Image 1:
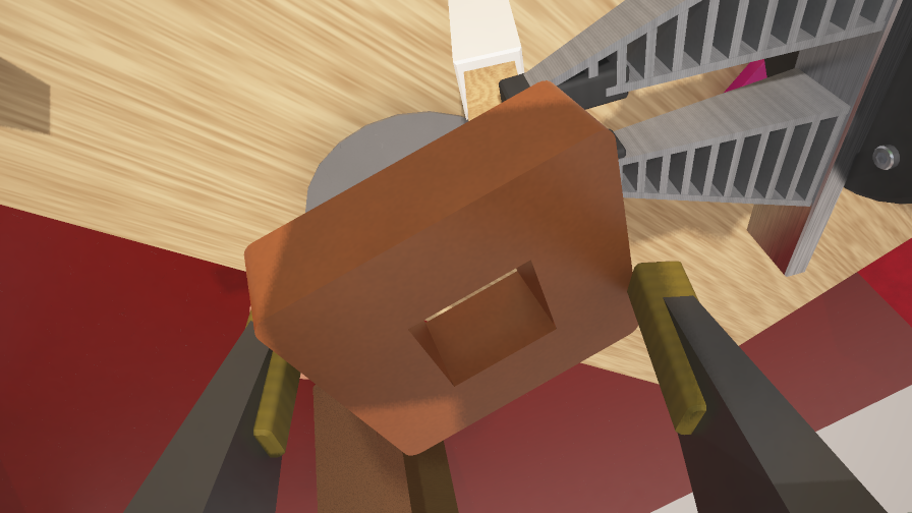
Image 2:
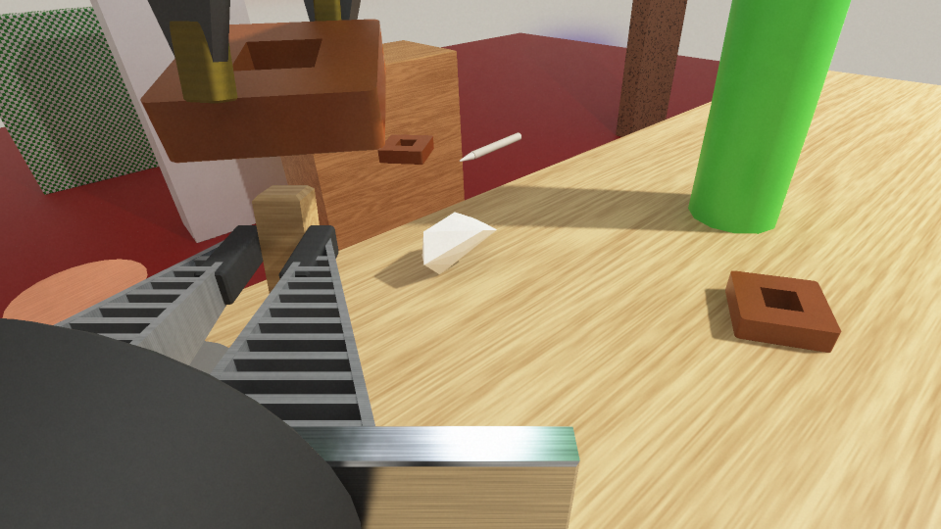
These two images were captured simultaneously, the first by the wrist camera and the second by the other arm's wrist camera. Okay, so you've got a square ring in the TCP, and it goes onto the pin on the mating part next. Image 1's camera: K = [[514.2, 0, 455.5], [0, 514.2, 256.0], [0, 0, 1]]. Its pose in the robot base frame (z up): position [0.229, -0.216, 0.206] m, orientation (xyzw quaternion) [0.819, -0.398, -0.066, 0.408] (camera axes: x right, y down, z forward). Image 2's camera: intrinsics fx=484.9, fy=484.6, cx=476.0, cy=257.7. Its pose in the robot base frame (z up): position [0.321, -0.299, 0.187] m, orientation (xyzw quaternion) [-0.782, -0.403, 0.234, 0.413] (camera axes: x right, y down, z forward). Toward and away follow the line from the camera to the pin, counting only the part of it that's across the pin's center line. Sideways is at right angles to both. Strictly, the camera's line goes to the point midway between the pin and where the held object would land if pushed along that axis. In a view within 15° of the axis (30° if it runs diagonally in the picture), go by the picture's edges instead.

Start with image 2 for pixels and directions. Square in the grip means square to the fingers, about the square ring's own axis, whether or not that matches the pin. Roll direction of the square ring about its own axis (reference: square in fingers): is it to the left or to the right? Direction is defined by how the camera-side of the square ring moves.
Right
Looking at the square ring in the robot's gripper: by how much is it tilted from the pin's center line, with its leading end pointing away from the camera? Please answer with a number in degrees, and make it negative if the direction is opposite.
18
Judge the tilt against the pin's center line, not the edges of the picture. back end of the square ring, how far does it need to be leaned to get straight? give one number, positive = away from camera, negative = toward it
+18°
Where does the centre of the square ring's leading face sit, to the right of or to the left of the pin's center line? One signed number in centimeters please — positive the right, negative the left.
0.52
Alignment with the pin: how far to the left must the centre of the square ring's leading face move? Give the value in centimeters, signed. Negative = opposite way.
0.52
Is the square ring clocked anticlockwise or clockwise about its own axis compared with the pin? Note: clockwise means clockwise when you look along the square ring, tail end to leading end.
Anticlockwise
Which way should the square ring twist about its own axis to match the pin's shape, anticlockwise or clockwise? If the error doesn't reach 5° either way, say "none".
Clockwise
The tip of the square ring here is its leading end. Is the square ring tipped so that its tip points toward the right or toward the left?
Its tip points toward the right.
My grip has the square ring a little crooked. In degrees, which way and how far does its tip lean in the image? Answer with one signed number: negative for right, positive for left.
-7°
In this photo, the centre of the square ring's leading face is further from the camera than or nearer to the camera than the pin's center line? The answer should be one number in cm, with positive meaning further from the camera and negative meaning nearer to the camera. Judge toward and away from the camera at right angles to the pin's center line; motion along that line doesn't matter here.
0.98
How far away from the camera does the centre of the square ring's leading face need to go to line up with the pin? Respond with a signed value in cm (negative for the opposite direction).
-0.98
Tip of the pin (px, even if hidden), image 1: (509, 187)
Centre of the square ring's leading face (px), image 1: (454, 266)
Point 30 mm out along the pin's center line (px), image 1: (532, 320)
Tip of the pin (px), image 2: (283, 190)
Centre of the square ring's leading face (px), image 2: (293, 109)
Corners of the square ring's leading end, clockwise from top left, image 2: (221, 77), (386, 68), (385, 150), (167, 164)
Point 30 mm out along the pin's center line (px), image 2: (262, 60)
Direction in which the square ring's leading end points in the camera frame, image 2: [0.00, 0.73, 0.68]
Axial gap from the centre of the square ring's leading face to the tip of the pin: 1.82 cm
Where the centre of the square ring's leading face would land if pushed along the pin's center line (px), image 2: (303, 179)
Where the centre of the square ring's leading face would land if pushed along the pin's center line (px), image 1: (450, 192)
